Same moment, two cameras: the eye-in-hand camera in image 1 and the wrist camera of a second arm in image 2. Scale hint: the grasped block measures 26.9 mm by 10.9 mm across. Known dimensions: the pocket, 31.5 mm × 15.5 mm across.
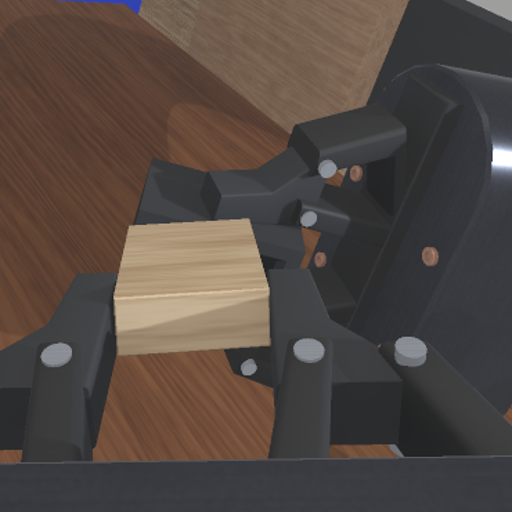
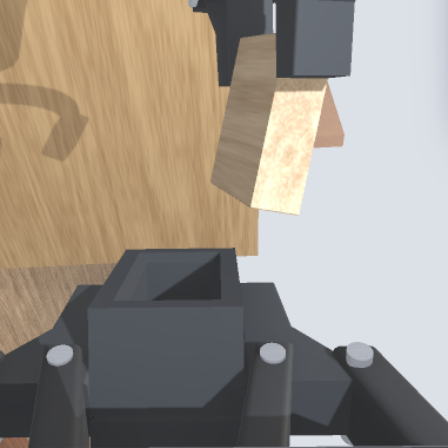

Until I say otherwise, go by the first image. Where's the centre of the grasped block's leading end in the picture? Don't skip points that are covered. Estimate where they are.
x=190, y=244
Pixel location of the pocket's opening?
x=208, y=274
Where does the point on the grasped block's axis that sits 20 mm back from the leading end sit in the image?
x=191, y=282
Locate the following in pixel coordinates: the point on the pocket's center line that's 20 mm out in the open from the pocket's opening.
x=205, y=328
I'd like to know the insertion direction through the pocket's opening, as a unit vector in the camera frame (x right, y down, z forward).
[0.01, -0.36, 0.93]
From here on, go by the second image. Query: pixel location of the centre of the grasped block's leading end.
x=250, y=197
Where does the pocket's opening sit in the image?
x=174, y=272
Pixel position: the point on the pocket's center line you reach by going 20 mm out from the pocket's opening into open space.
x=172, y=177
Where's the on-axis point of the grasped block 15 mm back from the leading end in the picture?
x=264, y=132
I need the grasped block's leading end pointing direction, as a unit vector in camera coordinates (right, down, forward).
[-0.20, 0.98, 0.02]
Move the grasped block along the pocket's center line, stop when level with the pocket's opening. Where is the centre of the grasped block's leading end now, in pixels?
x=251, y=261
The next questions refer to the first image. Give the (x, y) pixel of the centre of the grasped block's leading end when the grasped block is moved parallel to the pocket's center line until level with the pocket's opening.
x=193, y=211
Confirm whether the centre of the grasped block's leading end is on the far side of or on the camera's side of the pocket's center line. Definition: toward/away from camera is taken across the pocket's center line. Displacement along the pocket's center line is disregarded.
Camera's side
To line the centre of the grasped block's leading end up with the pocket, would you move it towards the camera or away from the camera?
Away
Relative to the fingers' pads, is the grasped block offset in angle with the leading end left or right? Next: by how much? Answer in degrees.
4° left
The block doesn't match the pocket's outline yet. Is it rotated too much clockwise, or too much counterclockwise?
It's rotated too much counterclockwise.
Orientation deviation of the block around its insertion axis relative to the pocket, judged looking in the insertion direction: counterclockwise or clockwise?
counterclockwise
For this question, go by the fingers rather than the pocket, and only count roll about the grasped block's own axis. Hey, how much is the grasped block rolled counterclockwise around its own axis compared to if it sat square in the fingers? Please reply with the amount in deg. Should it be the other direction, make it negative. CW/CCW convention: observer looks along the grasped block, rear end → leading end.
0
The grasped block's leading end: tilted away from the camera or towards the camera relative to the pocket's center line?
Away
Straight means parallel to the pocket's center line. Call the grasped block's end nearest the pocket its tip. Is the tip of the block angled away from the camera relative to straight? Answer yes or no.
yes
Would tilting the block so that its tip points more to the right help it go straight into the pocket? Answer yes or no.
yes
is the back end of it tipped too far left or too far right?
right
